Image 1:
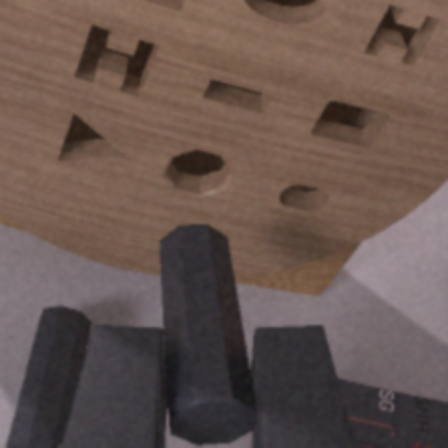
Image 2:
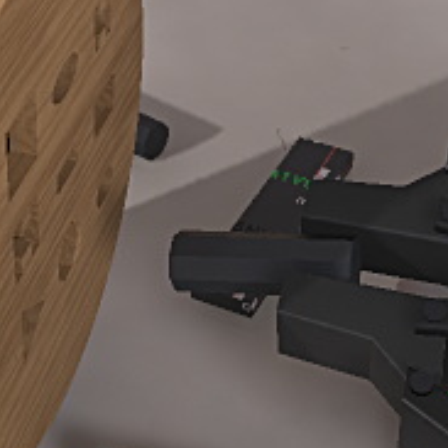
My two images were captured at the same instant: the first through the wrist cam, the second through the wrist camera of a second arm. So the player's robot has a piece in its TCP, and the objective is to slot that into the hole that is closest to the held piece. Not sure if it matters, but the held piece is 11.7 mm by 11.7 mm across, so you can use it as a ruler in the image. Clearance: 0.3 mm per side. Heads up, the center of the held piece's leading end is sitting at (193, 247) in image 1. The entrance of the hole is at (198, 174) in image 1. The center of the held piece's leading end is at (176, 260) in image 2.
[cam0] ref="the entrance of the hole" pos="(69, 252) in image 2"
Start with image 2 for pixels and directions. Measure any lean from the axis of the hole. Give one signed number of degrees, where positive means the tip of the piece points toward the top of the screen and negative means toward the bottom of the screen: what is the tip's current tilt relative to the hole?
-7.9
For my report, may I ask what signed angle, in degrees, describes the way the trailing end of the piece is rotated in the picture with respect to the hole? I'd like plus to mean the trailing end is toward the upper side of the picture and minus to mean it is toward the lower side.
+7.9°
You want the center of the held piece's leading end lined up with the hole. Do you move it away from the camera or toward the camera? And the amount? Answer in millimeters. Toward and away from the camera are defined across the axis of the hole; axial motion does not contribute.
away, 6 mm
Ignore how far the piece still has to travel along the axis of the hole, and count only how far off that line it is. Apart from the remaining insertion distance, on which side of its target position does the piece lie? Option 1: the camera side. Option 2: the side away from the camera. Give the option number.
1
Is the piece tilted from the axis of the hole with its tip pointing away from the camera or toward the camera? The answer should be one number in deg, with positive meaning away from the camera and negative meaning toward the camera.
5.3
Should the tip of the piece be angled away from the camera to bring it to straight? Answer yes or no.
no
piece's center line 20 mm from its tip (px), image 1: (202, 331)
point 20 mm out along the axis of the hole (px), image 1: (197, 249)
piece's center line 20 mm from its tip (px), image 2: (269, 263)
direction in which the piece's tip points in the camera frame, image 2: [-0.98, 0.00, 0.21]
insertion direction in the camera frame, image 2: [-0.98, -0.15, 0.15]
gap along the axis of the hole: 24 mm
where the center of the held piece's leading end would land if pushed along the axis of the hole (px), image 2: (65, 239)
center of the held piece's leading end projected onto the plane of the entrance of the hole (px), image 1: (194, 153)
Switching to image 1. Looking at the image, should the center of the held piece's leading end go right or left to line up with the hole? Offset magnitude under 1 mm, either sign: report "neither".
neither
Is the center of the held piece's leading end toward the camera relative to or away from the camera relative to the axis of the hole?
toward
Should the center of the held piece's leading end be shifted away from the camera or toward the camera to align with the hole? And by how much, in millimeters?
away, 6 mm
